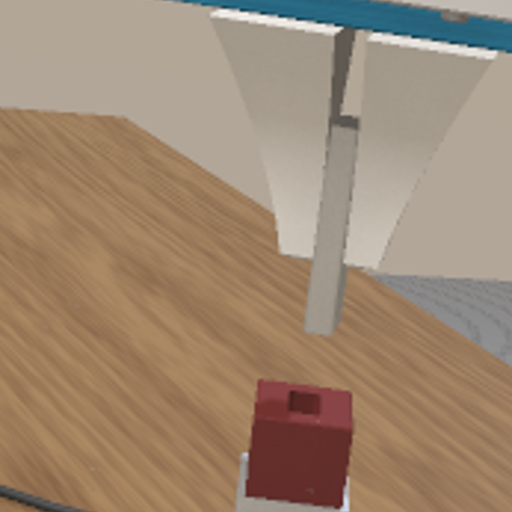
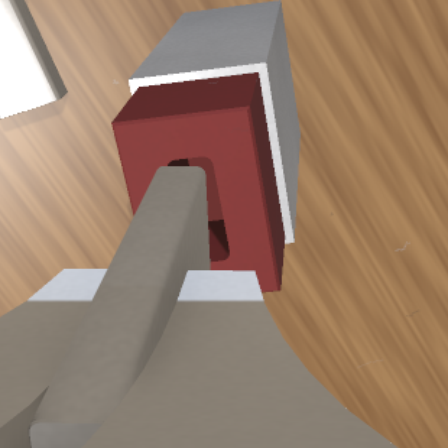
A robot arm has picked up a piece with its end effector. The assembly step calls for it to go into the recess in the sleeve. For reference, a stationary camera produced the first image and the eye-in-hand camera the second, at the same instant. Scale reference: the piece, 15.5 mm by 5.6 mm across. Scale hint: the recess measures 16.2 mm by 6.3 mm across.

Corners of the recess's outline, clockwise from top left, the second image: (165, 160), (211, 155), (231, 259), (187, 264)
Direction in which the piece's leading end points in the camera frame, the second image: [0.03, -0.34, 0.94]
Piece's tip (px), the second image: (184, 226)

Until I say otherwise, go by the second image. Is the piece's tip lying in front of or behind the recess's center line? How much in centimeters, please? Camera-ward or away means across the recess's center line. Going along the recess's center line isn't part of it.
In front, 0.5 cm

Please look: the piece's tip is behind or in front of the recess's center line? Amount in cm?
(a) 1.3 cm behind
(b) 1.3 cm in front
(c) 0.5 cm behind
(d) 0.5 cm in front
d
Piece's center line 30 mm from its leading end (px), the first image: (343, 167)
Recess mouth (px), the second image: (199, 211)
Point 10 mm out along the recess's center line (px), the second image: (186, 249)
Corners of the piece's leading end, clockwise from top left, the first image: (312, 315), (341, 320), (331, 337), (302, 332)

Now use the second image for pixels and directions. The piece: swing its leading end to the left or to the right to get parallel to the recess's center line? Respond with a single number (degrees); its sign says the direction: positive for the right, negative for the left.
0
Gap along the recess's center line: 1.4 cm
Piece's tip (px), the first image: (321, 326)
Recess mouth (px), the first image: (304, 402)
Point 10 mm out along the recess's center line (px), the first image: (311, 351)

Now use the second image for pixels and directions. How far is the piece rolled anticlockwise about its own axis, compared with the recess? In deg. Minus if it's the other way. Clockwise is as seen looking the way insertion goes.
-8
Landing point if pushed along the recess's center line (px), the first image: (312, 396)
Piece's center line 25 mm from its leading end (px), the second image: (132, 374)
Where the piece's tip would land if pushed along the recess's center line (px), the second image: (202, 175)
